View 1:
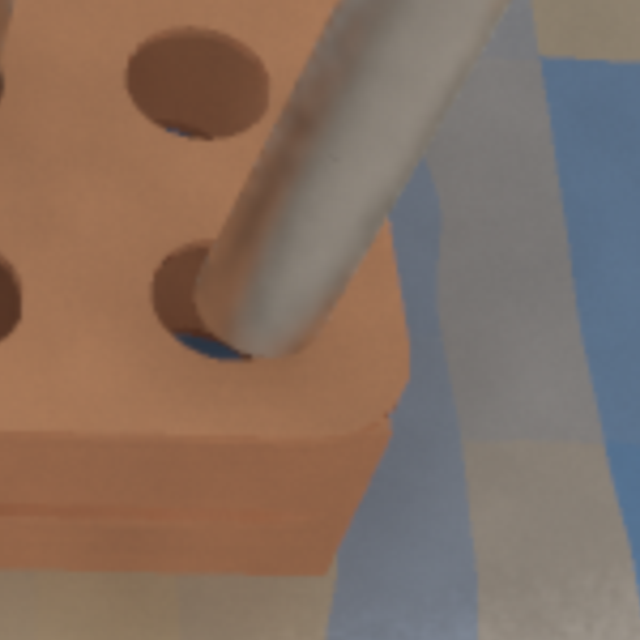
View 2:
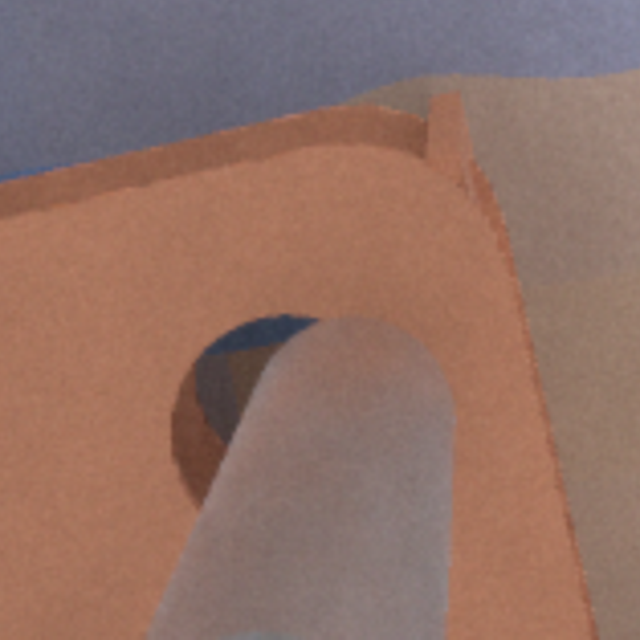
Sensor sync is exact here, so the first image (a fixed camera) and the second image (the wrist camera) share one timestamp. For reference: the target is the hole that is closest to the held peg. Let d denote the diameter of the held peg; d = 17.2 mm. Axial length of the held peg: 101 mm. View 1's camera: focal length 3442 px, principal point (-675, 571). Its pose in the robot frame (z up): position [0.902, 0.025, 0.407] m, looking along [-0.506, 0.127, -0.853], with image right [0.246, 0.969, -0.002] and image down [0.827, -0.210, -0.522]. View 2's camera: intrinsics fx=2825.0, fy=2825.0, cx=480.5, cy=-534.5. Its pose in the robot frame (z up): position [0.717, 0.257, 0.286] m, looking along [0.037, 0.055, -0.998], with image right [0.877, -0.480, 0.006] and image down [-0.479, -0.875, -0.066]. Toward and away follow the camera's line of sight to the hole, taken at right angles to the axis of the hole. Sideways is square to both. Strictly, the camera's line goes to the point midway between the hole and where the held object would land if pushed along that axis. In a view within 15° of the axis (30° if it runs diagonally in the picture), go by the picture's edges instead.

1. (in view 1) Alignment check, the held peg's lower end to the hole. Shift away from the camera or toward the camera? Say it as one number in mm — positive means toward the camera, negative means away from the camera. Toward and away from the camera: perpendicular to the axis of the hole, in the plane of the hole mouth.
-5
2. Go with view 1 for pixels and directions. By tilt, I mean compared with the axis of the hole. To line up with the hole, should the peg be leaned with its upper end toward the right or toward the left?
Its upper end should be leaned toward the left.
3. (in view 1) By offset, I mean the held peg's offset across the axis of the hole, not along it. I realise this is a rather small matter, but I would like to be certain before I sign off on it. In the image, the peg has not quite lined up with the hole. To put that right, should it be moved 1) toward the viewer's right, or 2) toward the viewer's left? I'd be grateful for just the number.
2
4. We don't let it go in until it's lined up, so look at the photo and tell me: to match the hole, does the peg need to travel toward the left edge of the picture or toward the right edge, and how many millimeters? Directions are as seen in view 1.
Toward the left edge, 4 mm
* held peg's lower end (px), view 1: (259, 302)
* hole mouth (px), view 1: (227, 299)
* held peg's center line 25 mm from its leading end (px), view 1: (323, 185)
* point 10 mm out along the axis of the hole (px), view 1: (244, 253)
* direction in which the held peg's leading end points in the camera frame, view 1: [-0.08, 0.51, 0.86]
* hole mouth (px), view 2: (286, 432)
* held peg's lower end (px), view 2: (352, 422)
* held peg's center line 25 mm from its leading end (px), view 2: (337, 486)
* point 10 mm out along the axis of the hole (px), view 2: (278, 466)
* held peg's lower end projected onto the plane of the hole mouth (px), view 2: (356, 396)
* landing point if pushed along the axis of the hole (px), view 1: (245, 340)
